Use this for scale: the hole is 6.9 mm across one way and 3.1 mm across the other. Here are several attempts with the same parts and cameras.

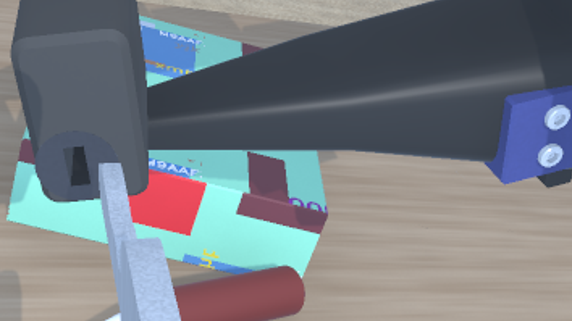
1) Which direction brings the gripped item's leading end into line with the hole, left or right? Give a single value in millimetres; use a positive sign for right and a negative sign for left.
-4.3
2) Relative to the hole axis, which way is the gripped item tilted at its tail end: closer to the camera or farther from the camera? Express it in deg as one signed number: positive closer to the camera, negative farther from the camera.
2
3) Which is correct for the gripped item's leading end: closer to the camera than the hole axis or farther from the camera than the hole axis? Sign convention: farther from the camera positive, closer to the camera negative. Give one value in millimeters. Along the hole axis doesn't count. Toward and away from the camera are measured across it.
-9.8
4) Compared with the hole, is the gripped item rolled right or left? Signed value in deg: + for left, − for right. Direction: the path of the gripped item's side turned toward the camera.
-8
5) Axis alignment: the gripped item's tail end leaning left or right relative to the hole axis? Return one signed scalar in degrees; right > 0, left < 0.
7

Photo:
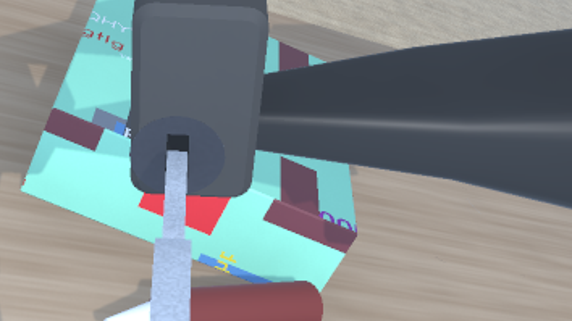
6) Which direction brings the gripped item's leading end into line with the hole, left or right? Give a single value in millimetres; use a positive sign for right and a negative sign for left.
0.0
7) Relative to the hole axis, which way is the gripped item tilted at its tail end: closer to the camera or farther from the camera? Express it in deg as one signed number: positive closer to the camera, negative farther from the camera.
0
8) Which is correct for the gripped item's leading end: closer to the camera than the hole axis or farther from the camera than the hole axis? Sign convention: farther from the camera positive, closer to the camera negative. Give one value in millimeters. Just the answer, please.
0.0
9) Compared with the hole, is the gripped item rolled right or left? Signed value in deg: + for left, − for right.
0
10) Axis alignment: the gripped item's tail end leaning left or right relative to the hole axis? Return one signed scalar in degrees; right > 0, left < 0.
0

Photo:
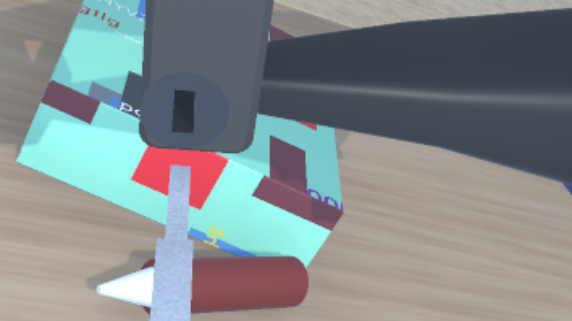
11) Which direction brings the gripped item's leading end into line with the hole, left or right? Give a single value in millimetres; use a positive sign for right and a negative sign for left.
0.2
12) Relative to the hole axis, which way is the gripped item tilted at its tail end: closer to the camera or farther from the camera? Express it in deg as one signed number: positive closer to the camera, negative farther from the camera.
4
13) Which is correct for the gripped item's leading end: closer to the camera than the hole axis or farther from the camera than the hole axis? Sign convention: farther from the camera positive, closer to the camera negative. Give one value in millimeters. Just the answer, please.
2.2
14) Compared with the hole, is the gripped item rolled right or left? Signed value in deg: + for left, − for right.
2
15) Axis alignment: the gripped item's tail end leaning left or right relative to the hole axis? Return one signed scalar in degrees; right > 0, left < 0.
-1

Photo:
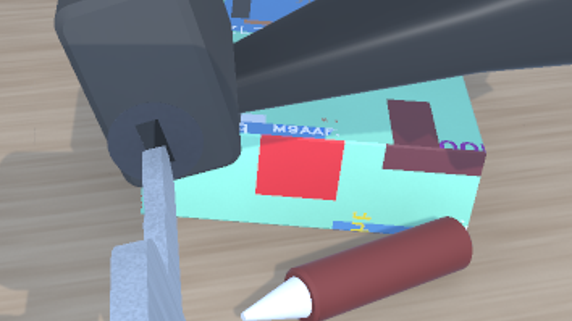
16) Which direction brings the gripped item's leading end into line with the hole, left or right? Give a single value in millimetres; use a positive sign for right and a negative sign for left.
-0.3
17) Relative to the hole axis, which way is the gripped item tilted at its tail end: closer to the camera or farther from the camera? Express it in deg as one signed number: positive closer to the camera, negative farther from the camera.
0
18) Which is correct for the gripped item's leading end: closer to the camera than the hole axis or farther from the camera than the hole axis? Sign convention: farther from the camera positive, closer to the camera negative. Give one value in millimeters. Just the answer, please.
1.4
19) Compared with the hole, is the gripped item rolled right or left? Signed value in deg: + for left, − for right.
-4
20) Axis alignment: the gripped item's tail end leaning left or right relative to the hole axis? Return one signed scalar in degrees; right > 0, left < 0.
3
